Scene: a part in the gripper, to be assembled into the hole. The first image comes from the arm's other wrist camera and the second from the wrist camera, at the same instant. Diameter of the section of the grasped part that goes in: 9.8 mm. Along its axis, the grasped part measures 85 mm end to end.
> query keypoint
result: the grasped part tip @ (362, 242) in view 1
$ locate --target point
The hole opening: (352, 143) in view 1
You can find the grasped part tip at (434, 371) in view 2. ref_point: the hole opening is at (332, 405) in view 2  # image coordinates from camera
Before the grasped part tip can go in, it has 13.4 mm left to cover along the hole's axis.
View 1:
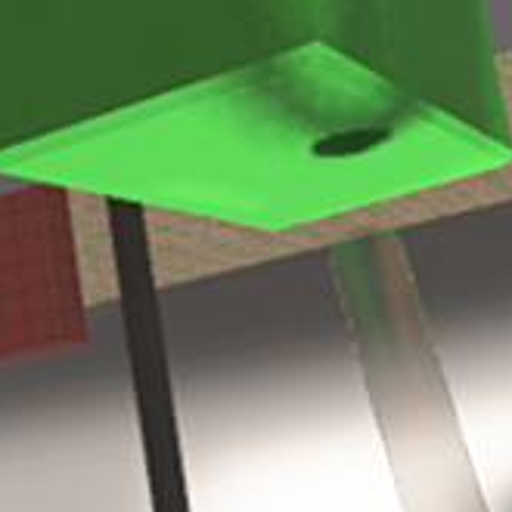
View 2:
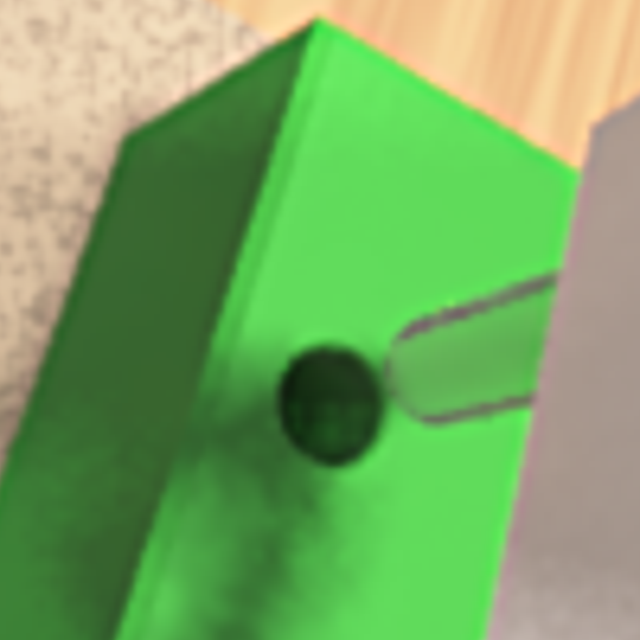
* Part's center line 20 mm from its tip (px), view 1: (403, 376)
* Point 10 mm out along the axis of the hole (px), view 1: (366, 213)
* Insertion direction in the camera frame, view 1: [-0.20, -0.96, 0.19]
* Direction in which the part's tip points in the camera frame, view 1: [-0.29, -0.85, 0.43]
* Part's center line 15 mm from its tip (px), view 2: (497, 353)
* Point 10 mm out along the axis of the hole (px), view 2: (393, 382)
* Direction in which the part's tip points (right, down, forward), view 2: [-0.36, 0.17, 0.92]
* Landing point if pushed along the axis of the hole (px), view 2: (351, 402)
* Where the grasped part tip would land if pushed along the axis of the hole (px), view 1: (344, 148)

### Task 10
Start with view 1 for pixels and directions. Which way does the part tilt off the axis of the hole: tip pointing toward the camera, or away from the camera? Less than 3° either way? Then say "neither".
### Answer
Away

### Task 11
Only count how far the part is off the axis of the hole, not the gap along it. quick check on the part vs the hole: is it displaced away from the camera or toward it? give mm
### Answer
away from the camera, 1.8 mm

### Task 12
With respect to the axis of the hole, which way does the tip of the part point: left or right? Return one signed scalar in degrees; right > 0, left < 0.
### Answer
-5

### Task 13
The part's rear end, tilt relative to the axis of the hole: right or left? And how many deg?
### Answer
5° right

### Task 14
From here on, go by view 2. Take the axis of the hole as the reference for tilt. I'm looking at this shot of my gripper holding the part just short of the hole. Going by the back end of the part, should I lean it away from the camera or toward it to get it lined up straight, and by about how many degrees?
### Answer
Away from the camera, 16°

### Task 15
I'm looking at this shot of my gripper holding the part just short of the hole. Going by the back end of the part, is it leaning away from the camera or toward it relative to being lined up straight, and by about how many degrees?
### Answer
Toward the camera, 16°
